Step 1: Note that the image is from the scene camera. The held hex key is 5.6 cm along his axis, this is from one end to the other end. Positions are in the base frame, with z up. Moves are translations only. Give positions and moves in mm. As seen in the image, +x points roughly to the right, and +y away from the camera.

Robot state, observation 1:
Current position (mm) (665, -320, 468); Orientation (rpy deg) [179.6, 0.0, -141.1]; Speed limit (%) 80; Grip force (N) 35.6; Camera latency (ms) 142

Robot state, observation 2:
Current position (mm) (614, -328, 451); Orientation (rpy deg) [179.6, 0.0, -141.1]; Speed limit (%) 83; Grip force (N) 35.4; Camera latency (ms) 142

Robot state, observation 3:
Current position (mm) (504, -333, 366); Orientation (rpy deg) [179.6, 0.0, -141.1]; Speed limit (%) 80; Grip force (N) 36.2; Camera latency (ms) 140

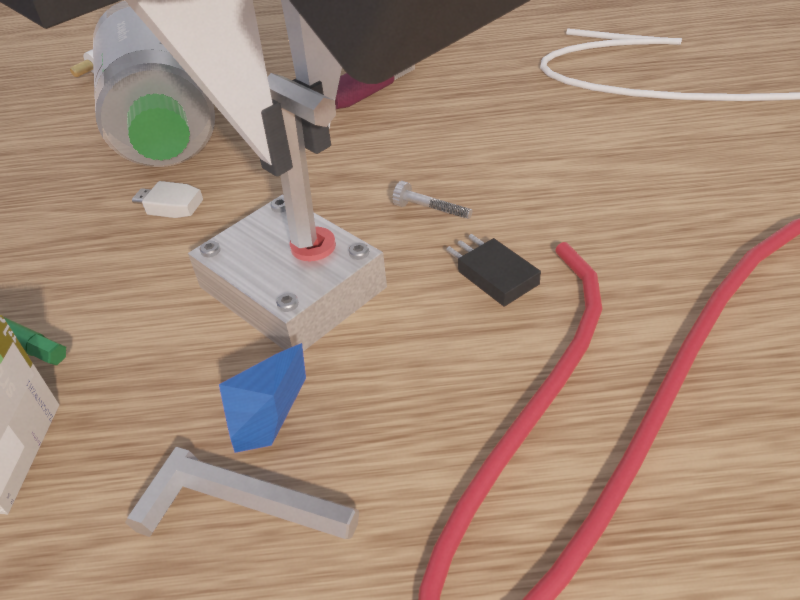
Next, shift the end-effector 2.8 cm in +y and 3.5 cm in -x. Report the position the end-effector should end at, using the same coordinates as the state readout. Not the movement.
(469, -305, 366)

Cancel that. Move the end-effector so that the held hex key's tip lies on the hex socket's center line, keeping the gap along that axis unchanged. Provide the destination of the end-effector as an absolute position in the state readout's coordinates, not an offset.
(506, -331, 366)
